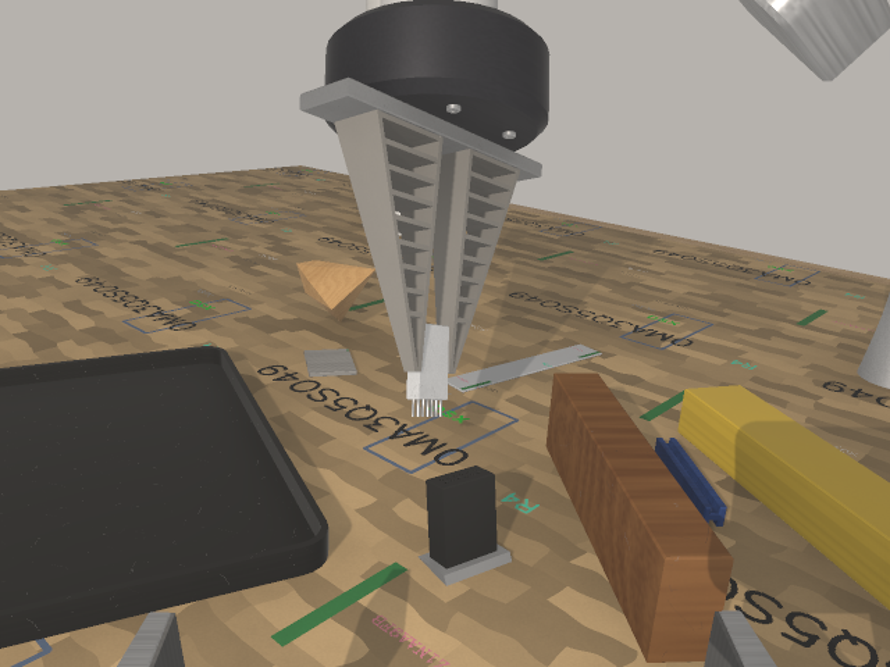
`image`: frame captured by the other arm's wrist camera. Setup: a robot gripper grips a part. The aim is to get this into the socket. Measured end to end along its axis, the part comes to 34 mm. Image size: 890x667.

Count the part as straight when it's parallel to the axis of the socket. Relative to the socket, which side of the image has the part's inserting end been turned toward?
Left
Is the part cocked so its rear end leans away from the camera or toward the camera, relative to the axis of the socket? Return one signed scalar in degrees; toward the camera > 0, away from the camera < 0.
-16
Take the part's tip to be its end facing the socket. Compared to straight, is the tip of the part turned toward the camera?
Yes
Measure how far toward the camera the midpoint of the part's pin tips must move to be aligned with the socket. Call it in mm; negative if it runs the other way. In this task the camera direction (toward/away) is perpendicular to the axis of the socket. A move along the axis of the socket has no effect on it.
+39
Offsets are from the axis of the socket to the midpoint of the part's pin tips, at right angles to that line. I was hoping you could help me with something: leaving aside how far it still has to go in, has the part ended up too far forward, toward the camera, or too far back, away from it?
back
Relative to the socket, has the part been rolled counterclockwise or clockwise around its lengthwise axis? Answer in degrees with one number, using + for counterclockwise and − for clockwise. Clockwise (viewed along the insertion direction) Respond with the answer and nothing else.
+18
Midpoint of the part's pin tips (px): (426, 416)
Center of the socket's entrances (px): (460, 476)
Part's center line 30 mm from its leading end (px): (428, 335)
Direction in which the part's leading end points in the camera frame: [-0.02, 1.00, -0.08]
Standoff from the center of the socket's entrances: 8 mm
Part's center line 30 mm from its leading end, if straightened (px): (422, 337)
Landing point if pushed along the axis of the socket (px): (428, 438)
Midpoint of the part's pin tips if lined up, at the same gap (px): (459, 451)
